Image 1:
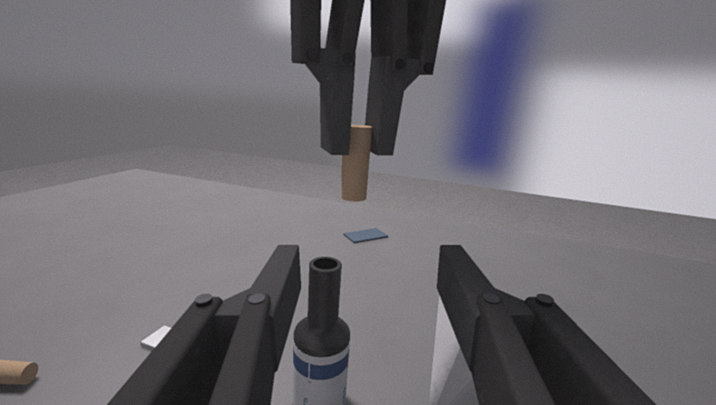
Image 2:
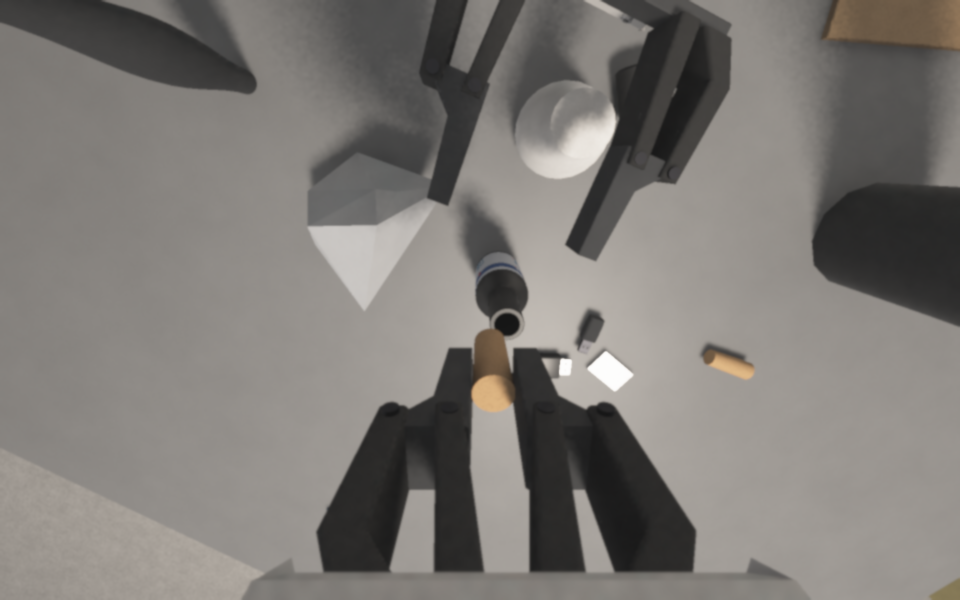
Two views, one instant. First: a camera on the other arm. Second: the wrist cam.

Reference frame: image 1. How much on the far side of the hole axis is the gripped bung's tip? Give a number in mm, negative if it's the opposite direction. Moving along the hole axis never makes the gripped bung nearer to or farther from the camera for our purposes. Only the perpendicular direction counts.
-5.9

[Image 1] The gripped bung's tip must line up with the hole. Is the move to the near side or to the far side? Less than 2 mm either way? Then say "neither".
Far side

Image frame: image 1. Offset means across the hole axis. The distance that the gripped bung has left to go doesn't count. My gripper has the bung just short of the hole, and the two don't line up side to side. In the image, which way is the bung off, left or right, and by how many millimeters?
Right, 13.2 mm

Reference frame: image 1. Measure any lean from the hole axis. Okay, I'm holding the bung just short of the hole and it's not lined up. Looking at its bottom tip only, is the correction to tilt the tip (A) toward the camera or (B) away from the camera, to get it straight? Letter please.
B
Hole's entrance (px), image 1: (325, 263)
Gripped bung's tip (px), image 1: (353, 198)
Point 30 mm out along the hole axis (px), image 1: (327, 214)
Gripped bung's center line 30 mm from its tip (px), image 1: (356, 140)
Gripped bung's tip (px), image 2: (489, 342)
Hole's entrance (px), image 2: (507, 324)
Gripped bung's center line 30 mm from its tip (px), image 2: (492, 382)
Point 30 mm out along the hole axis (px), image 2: (511, 350)
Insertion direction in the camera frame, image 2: [0.00, -0.33, 0.94]
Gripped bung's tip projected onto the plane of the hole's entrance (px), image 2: (487, 307)
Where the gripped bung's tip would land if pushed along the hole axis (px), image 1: (348, 269)
